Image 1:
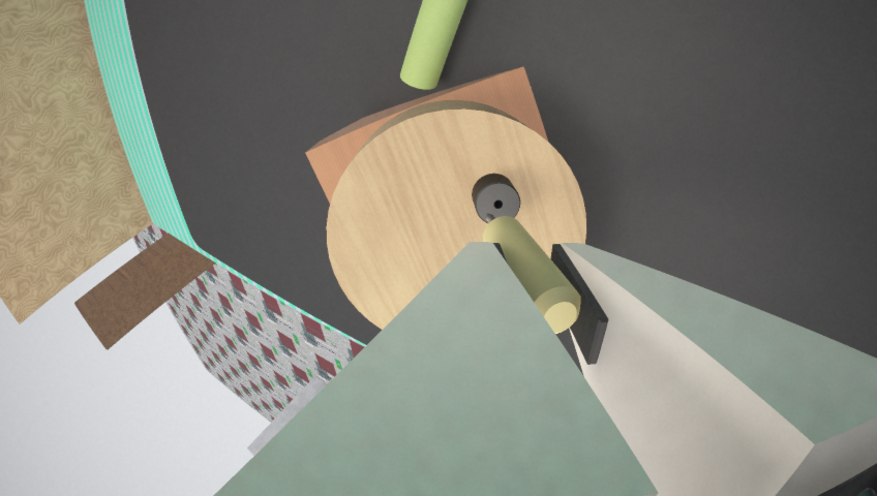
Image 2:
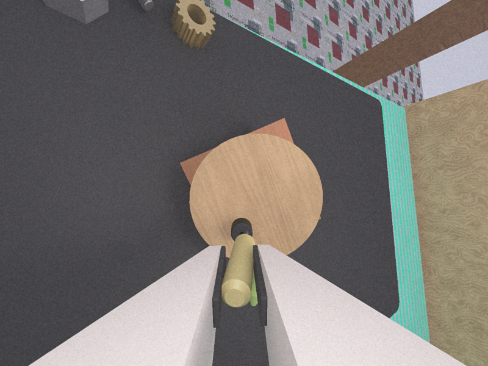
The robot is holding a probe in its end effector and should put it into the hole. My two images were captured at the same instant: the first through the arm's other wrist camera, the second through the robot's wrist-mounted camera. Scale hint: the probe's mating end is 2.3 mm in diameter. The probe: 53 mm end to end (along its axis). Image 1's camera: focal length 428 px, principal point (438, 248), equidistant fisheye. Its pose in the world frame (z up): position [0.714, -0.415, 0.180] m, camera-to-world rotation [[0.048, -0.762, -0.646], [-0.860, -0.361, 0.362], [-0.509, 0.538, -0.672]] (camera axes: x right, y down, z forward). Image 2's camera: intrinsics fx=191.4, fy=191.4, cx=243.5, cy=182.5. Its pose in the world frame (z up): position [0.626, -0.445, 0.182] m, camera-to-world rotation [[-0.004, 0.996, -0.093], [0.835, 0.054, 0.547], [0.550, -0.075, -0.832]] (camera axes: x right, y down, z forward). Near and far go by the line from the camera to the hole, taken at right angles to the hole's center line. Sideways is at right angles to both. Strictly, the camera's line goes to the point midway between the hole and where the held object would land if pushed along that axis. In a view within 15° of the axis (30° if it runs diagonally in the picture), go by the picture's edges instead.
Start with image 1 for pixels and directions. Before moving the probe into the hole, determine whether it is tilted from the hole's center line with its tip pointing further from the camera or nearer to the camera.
Nearer
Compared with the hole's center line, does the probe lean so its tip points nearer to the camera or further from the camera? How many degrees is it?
Nearer, 3 deg
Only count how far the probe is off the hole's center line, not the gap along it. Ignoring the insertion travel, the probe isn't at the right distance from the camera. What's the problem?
It's too far from the camera.
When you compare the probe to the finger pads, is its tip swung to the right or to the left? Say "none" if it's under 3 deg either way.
Left
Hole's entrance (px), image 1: (498, 204)
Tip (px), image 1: (487, 213)
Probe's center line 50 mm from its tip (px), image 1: (554, 309)
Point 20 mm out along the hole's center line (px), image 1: (510, 231)
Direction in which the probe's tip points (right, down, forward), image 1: [-0.15, -0.42, 0.89]
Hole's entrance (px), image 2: (241, 233)
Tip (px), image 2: (247, 230)
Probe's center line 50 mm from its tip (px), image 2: (235, 292)
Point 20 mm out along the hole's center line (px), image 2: (242, 251)
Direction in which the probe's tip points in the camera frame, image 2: [0.10, -0.17, 0.98]
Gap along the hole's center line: 1.2 mm
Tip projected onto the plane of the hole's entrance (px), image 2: (247, 230)
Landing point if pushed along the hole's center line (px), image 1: (486, 212)
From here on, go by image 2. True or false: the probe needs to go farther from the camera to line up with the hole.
True
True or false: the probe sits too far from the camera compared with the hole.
False
